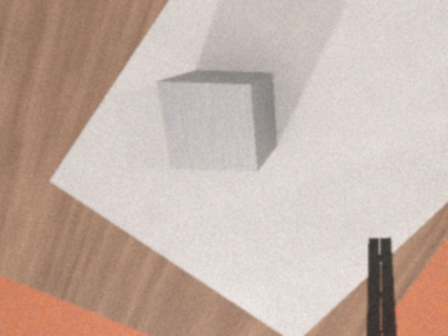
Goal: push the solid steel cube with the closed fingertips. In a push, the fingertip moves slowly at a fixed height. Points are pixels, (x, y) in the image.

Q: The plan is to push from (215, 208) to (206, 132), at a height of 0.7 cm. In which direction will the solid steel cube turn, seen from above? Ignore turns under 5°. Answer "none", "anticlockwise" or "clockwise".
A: clockwise
